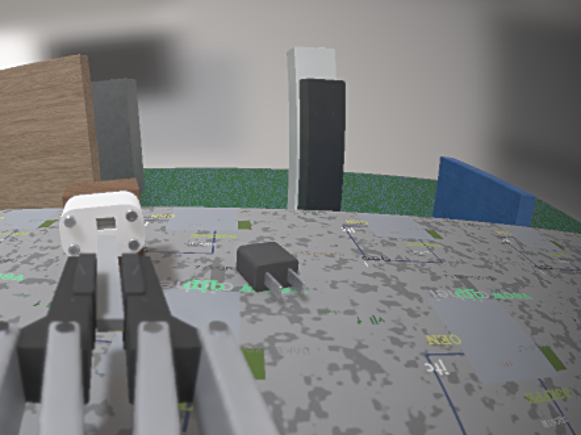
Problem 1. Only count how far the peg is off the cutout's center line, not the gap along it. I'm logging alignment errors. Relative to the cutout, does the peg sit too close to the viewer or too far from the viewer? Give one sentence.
It sits too far from the viewer.

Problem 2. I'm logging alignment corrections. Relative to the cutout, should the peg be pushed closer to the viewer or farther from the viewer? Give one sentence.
It should be pushed closer to the viewer.
